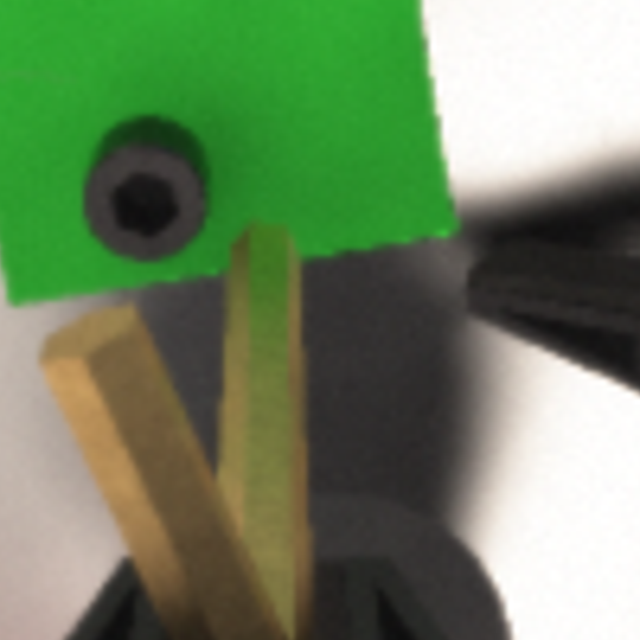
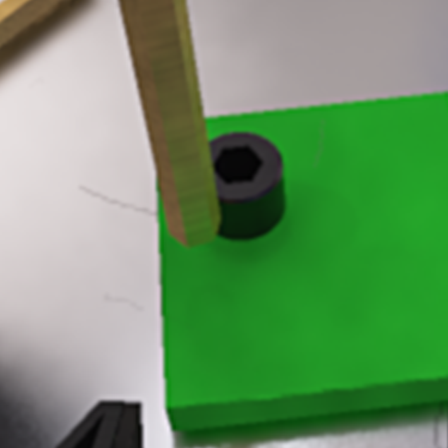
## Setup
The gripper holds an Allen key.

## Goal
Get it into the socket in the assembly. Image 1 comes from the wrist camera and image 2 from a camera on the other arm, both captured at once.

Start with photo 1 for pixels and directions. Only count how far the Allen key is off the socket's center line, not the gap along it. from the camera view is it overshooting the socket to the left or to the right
to the right
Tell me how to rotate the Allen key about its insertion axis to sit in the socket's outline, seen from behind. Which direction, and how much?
Clockwise, 12 degrees
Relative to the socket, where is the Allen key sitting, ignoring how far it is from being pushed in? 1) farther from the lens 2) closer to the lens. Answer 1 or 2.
1
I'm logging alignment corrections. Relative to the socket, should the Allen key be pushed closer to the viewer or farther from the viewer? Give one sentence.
It should be pushed closer to the viewer.
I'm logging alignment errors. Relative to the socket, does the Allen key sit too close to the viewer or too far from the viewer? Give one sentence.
It sits too far from the viewer.
